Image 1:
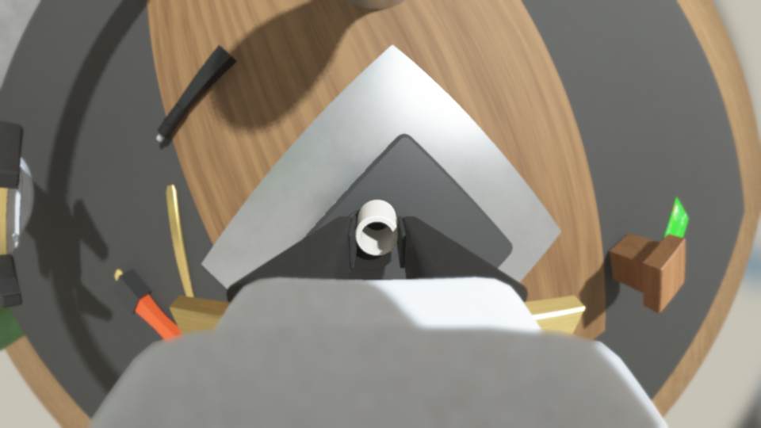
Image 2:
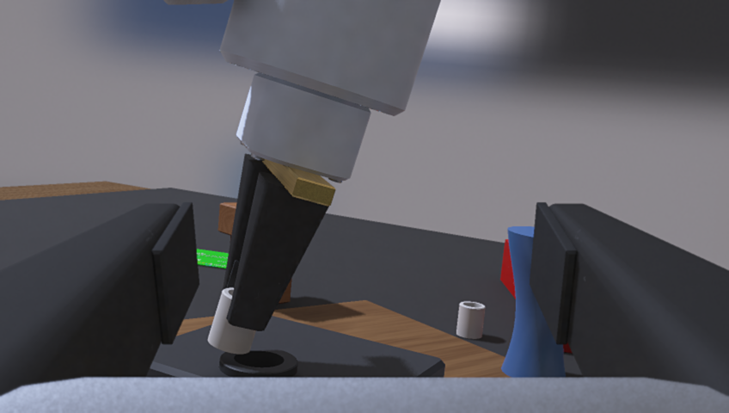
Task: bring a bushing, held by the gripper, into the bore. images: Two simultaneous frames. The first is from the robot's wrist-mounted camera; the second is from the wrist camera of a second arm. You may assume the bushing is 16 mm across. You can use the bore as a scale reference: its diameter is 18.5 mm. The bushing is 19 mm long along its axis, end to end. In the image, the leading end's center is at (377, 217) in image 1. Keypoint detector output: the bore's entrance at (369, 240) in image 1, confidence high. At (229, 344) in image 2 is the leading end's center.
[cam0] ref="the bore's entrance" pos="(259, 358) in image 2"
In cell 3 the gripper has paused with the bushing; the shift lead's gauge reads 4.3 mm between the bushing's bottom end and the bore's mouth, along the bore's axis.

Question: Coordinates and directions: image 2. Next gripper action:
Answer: Swing the bushing's tail end 12.2 degrees left, pivoting on its leading end. Move the bushing 11.4 mm right and 1.6 mm toward the camera. Then slide it straight in.
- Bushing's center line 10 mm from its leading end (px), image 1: (377, 226)
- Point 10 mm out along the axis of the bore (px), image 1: (370, 246)
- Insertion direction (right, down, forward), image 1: [-0.06, -0.16, 0.99]
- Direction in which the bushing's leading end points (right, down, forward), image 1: [0.00, -0.36, 0.93]
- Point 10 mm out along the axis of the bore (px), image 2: (261, 332)
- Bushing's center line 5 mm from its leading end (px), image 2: (232, 332)
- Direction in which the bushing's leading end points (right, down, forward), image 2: [-0.31, 0.94, 0.12]
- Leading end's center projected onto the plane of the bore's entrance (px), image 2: (228, 355)
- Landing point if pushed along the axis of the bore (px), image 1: (376, 216)
